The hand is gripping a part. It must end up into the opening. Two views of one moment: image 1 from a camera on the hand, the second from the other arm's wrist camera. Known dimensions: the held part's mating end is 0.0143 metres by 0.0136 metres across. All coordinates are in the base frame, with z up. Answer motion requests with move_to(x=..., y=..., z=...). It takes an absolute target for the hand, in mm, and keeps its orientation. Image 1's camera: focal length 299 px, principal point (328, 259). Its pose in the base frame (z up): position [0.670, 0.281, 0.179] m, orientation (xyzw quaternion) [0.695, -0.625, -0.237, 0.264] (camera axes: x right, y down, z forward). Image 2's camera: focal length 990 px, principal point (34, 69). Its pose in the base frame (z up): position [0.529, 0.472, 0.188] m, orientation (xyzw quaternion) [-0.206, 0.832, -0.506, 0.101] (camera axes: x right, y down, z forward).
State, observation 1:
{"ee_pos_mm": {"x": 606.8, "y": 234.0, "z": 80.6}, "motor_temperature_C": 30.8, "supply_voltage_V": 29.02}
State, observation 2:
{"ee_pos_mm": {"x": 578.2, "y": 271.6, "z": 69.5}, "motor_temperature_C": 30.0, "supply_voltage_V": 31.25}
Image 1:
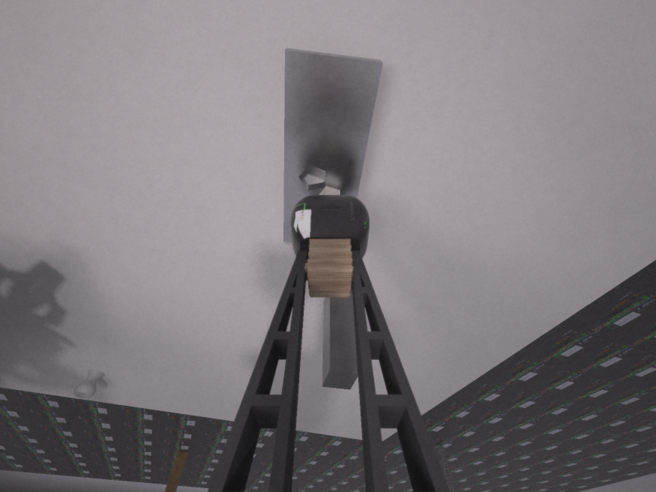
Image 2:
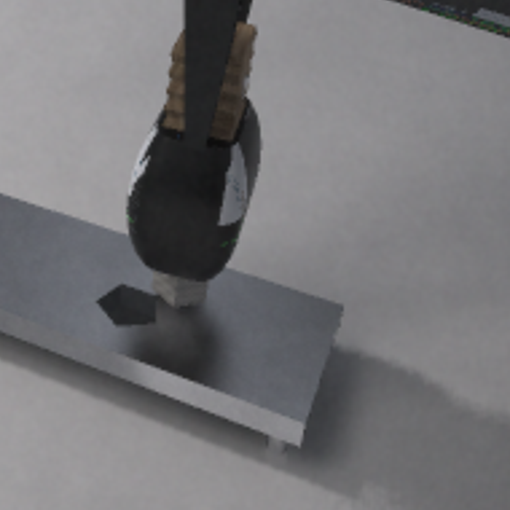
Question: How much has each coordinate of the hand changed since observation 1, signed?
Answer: {"x": -28.6, "y": 37.6, "z": -11.1}
